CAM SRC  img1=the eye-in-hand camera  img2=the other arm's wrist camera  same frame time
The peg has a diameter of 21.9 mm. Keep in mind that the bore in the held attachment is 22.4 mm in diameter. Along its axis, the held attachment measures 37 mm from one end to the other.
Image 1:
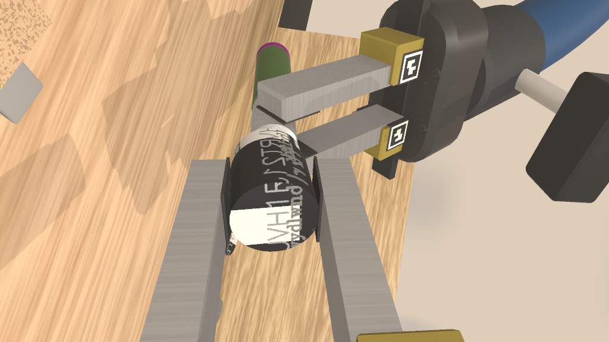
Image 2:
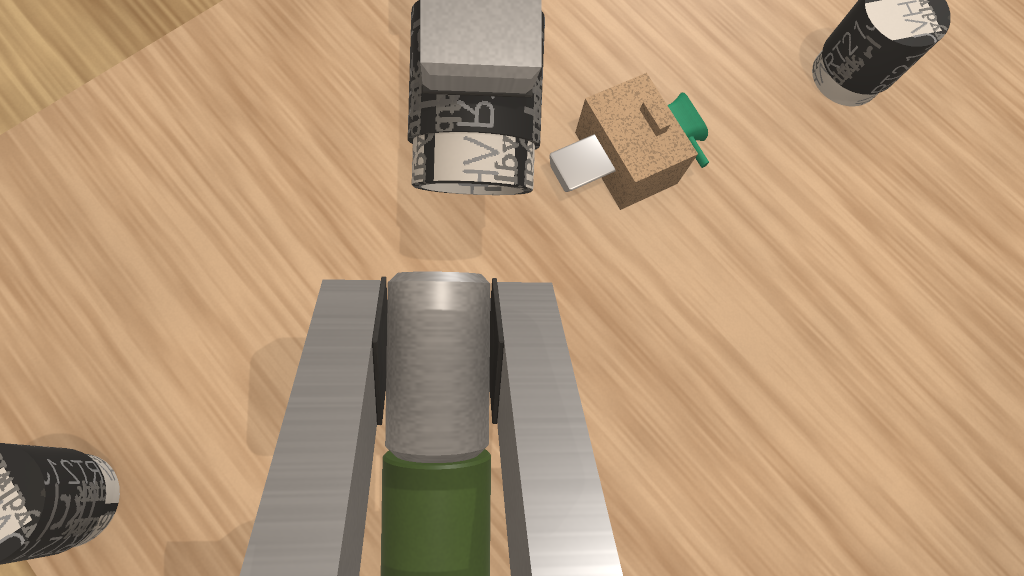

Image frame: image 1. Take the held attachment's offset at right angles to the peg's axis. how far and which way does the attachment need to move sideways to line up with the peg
2.5 mm right

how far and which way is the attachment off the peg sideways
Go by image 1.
2.5 mm left

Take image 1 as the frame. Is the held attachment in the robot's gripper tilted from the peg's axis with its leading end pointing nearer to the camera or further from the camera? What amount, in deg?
further, 1°

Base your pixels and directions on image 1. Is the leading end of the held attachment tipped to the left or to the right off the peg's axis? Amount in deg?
left, 5°

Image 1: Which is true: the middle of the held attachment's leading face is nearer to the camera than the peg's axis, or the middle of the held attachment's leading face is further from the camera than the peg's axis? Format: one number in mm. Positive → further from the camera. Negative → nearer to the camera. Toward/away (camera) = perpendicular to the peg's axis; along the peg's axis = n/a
-6.9

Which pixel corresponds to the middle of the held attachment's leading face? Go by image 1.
(267, 157)

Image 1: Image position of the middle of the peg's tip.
(273, 147)

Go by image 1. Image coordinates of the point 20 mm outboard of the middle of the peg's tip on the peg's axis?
(273, 173)

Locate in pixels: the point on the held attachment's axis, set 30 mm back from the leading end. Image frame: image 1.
(273, 205)

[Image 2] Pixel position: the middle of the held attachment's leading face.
(472, 189)

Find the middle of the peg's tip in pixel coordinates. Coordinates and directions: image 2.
(439, 273)

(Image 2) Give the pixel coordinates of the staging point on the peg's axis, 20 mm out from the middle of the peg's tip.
(440, 180)

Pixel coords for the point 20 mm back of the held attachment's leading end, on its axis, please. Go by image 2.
(475, 97)

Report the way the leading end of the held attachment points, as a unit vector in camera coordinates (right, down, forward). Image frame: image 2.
[-0.04, 1.00, 0.05]

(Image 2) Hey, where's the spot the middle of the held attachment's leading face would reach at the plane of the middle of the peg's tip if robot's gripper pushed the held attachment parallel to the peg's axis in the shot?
(471, 274)

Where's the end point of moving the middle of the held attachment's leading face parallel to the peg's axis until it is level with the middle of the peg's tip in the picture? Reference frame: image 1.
(268, 134)
